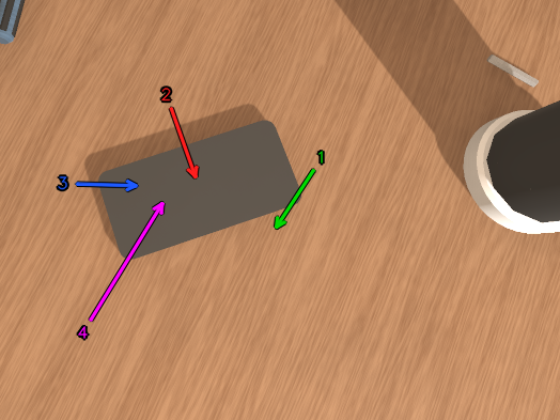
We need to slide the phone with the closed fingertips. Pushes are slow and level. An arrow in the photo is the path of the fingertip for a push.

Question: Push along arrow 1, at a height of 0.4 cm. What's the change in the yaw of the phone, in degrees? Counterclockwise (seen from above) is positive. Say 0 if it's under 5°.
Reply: -21
